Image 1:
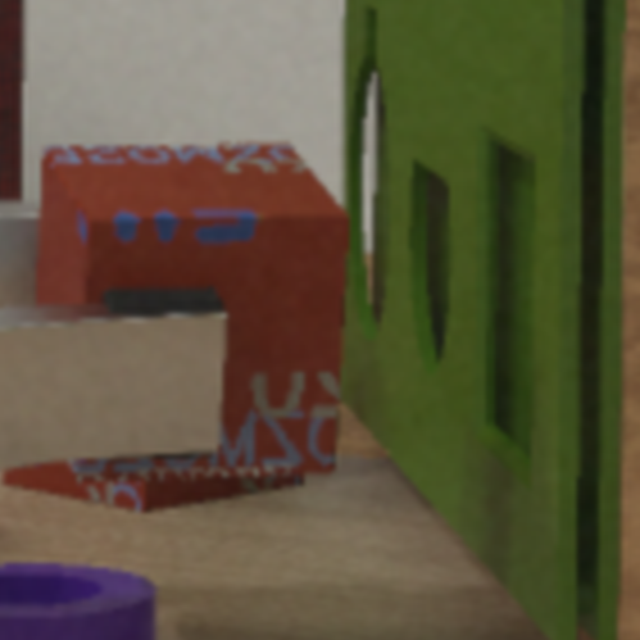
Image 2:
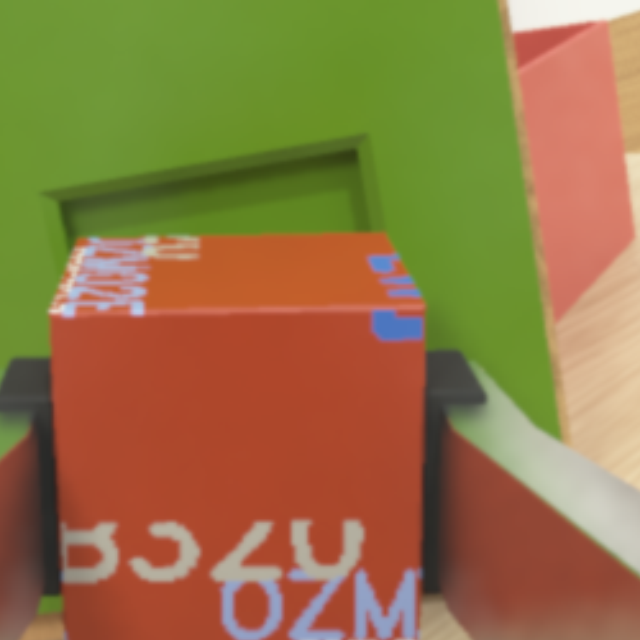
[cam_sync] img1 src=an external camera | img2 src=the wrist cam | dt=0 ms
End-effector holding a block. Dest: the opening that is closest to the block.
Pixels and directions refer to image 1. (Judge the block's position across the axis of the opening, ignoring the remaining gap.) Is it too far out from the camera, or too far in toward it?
Too far in toward the camera, 2.5 mm.

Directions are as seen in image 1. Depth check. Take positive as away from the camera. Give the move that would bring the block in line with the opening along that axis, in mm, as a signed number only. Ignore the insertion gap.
+2.5

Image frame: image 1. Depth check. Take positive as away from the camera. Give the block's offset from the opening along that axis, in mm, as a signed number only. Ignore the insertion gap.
-2.5

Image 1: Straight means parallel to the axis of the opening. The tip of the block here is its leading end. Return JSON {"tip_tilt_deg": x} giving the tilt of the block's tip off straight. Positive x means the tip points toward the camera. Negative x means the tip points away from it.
{"tip_tilt_deg": -6}

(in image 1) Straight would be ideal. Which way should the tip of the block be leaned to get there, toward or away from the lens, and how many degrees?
Toward the lens, 6°
